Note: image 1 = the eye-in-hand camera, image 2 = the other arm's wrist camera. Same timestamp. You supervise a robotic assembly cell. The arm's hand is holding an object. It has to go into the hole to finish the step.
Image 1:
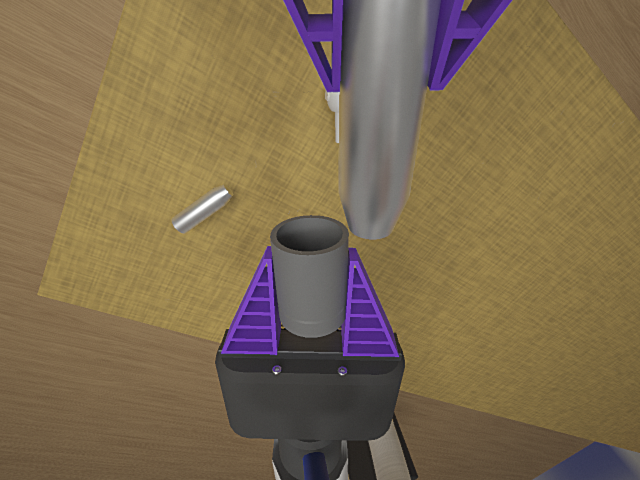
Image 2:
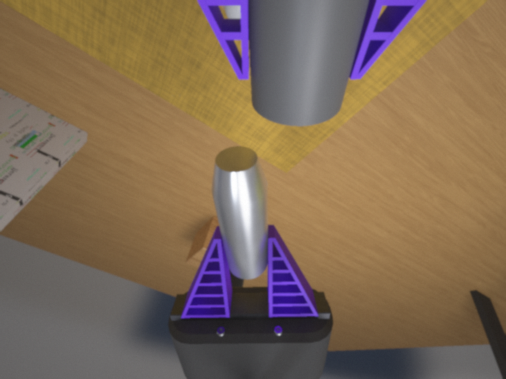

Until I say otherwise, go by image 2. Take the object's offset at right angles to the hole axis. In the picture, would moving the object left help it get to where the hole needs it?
No

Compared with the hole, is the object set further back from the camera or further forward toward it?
Further forward

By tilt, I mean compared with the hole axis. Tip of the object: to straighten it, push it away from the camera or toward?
Toward

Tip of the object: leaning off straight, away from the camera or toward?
Away

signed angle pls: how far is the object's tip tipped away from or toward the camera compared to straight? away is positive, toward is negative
+5°
